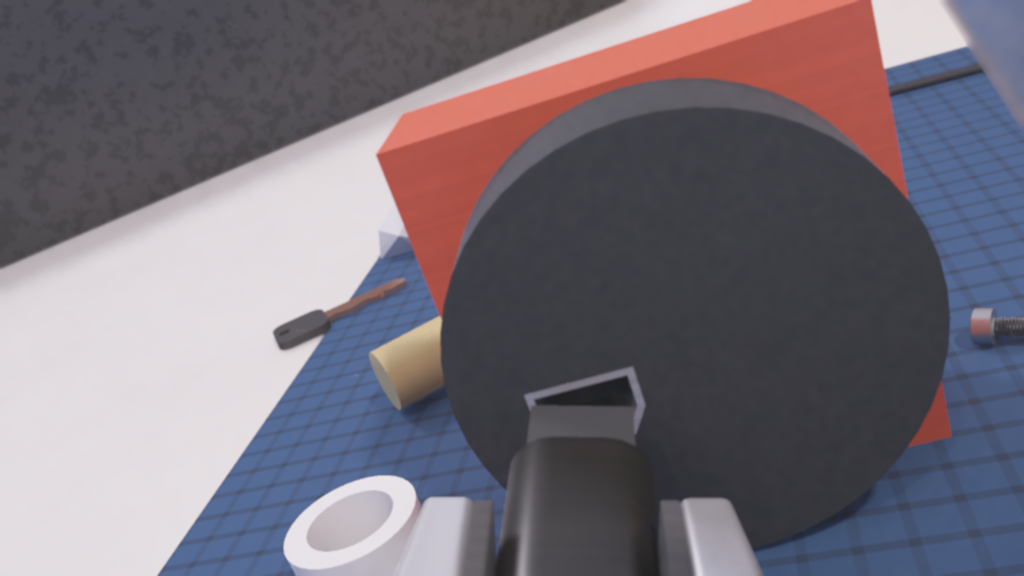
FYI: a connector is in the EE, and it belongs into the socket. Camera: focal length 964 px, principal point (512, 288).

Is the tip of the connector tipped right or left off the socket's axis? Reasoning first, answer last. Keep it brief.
Tip at (582, 431)
30 mm back along its center line: (577, 564)
If it were straight, that would be at (584, 558)
The difference has a component of 7.0 px left
At about 7.84 px/mm, that's 7.0 / 7.84 = 0.9 mm
Its tail end leans asin(0.9 / 30) = 2° that way, so its tip points right
=> right
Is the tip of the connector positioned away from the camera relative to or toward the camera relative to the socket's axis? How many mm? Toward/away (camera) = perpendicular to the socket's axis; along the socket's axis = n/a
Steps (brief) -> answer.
Tip at (582, 431), socket at (588, 412)
Gap along the axis ≈ 7.5 mm
Pushed straight in, it lands at (581, 406)
Its miss has a component of 6.0 px toward the camera
Scale that way ≈ 5.29 px/mm
Offset = 6.0 / 5.29 = 1.1 mm
=> toward, 1.1 mm
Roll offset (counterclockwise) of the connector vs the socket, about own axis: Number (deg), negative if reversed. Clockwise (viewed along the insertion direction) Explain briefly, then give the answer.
Across its tip, its midline runs from (532, 430) to (632, 432)
Matched to the socket, that would run from (534, 442) to (630, 420)
So it's rolled about 17° clockwise
=> -17
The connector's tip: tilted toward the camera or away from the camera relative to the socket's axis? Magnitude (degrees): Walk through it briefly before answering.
If it were straight, the connector would be seen about 32° from end-on
It's seen about 34° from end-on
Its tail end leans 34 - 32 = 2° away from the camera, so its tip points toward the camera
=> toward, 2°
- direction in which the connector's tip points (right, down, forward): [0.08, -0.43, 0.90]
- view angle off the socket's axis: 31°
